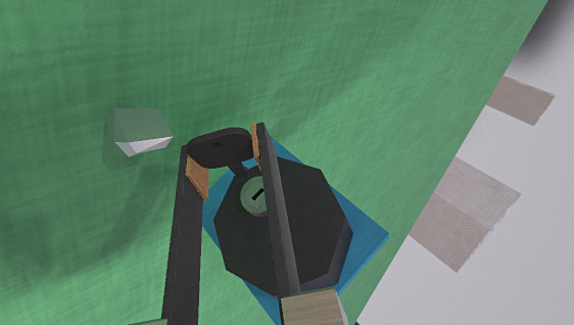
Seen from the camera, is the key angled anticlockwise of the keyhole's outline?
No
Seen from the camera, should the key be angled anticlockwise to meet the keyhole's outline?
Yes
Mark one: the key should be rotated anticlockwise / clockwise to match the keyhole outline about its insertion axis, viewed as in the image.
anticlockwise
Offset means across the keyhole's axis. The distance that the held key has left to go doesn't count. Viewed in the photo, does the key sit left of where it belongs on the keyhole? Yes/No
No
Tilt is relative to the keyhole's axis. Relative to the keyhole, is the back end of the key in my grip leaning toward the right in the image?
Yes
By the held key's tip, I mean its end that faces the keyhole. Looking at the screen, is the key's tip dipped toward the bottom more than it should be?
No
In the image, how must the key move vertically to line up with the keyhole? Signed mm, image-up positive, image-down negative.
-0.9 mm
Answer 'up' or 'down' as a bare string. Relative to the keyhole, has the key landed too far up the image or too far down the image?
up
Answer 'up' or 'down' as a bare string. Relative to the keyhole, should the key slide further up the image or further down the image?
down
